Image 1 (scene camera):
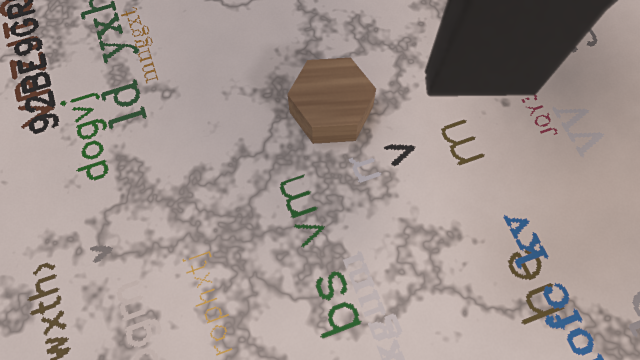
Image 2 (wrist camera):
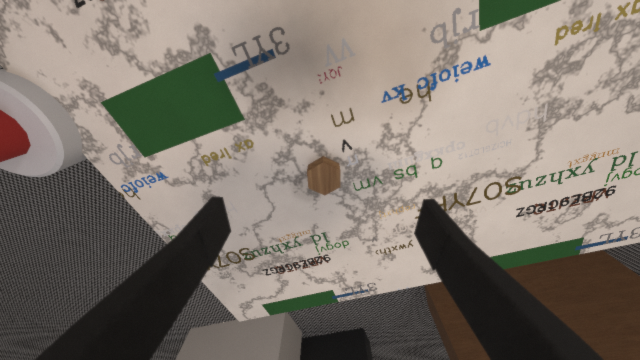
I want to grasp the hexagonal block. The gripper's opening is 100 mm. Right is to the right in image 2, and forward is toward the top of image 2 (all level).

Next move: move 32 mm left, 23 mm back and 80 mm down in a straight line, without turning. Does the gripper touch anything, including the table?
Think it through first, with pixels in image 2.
Path of the gripper's tip: (322, 215) to (286, 180)
Height above the table: 105 mm to 25 mm
Nothing is in the way.
Answer: No.
